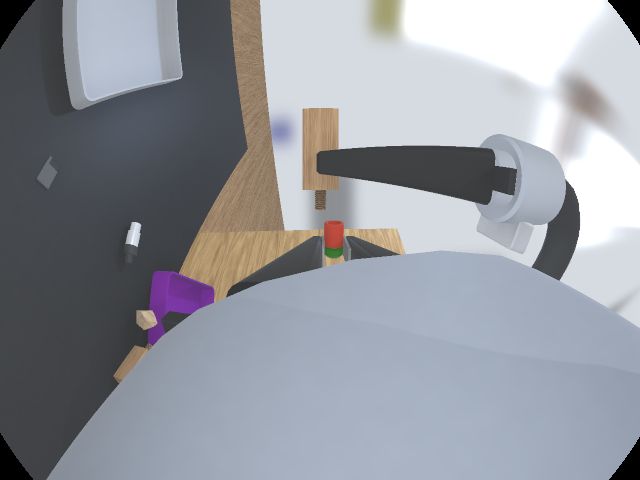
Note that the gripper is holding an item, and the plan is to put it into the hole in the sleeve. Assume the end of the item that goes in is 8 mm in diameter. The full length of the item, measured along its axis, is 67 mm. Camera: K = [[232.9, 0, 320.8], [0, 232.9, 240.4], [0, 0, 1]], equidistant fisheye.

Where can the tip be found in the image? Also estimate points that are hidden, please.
(320, 209)
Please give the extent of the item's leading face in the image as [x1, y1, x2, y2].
[315, 208, 326, 210]
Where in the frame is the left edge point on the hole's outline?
(327, 222)
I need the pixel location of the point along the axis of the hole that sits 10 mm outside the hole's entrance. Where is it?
(334, 208)
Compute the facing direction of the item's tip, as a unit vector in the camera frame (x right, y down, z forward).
[0.00, 0.94, 0.34]
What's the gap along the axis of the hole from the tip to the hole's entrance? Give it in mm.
8 mm
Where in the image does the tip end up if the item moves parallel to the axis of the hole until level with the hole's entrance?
(320, 220)
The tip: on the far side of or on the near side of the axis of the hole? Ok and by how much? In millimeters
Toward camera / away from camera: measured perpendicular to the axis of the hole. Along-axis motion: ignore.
Hard to tell from this view: somewhere between 2 mm to the near side and 9 mm to the far side. I'd look again from closer, or from another side.
